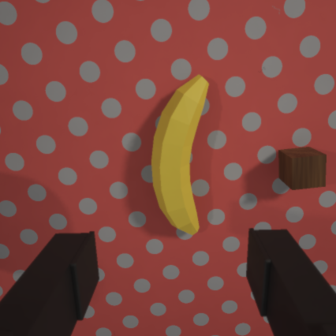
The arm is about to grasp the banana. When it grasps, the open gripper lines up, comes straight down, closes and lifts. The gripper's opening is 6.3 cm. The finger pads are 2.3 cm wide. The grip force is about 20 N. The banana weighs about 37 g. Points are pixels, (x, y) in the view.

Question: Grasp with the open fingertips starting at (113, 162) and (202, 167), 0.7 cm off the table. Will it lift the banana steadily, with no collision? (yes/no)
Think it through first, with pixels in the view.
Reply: Way in: clear.
The fingers overlap it by 1.6 cm from their tips.
Width at the pads: 2.7 cm
Once gripped, the pads press on it about 5° from head-on.
Weight: about 37 g
Center of mass: (177, 162), 0.5 cm horizontally from the middle of where it's gripped
The pads can hold that.
Answer: yes
